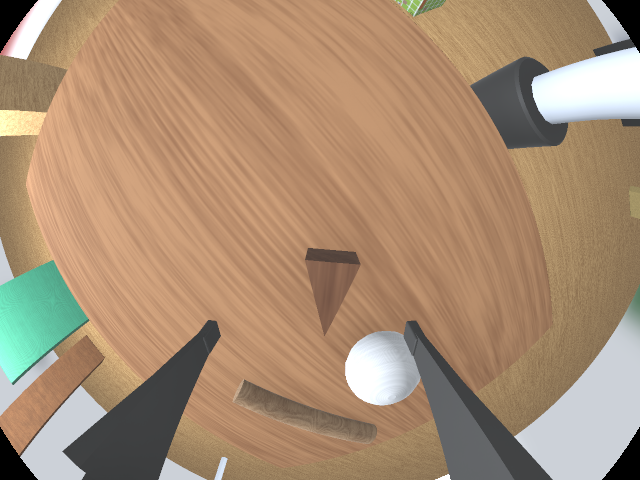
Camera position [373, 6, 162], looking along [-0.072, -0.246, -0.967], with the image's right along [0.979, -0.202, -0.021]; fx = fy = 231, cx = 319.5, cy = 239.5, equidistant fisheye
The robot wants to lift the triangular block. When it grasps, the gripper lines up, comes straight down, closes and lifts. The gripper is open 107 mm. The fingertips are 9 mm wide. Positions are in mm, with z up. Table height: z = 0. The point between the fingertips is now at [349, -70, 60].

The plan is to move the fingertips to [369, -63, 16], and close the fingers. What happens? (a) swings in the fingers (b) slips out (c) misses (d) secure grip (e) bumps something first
d

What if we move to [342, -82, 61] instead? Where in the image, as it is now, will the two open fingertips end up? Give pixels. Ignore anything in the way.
[216, 344] and [393, 347]

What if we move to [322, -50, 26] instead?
[197, 279] and [347, 281]

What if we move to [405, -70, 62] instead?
[310, 321] and [487, 305]
